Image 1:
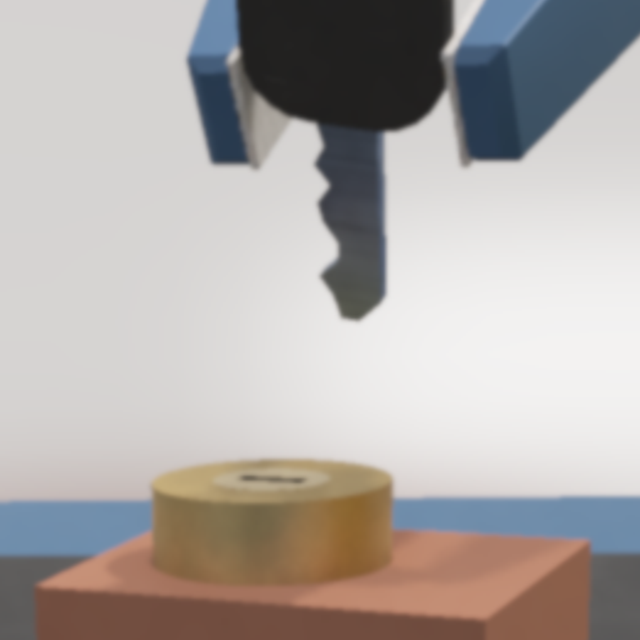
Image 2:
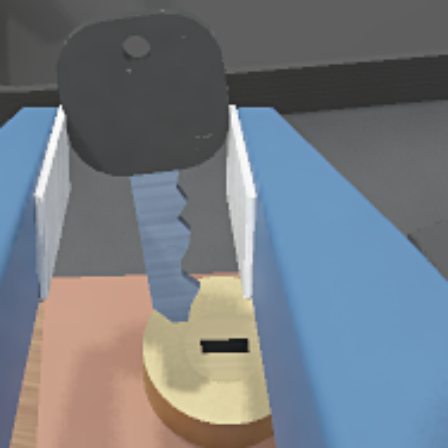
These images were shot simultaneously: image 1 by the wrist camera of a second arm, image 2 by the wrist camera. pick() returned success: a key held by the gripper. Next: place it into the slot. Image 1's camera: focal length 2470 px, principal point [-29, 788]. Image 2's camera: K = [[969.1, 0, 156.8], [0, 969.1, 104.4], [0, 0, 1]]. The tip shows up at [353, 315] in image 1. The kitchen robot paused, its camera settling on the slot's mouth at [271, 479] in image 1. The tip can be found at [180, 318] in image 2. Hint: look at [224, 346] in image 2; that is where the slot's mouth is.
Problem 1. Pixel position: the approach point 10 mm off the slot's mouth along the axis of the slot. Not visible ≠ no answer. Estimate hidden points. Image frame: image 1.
[270, 394]
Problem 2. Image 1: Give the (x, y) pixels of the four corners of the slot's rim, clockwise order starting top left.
[234, 480], [242, 476], [308, 479], [300, 483]
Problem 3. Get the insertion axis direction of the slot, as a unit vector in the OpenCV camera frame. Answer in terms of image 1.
[0.04, 0.95, 0.30]
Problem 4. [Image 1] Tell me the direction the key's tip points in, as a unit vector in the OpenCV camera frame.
[0.13, 0.70, 0.70]
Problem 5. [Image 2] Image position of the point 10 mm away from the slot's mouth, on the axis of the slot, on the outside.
[228, 315]
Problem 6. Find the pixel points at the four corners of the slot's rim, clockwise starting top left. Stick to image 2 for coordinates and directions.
[200, 339], [248, 338], [249, 352], [201, 353]
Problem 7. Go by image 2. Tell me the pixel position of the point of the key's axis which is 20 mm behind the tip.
[161, 201]
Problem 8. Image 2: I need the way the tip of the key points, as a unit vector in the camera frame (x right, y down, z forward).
[0.15, 0.93, 0.34]
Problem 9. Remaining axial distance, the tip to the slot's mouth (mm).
18.5 mm
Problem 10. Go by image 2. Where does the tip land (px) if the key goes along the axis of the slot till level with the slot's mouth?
[178, 376]
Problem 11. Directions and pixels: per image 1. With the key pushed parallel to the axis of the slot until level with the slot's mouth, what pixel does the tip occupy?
[353, 474]
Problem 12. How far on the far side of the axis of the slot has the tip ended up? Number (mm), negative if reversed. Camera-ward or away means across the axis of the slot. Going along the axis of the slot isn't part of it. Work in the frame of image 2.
-6.4
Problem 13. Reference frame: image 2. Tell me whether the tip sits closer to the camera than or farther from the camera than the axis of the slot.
Closer
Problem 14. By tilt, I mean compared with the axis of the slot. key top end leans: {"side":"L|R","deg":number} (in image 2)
{"side":"L","deg":11}
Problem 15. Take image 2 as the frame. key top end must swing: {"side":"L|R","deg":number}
{"side":"R","deg":11}
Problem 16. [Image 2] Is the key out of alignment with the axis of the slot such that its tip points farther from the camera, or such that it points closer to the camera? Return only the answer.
Closer
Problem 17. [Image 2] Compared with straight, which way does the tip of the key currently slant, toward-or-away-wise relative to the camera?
Toward the camera
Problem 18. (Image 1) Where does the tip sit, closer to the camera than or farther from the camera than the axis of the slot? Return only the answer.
Farther
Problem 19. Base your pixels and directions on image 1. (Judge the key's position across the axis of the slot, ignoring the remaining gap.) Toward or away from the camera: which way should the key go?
Toward the camera
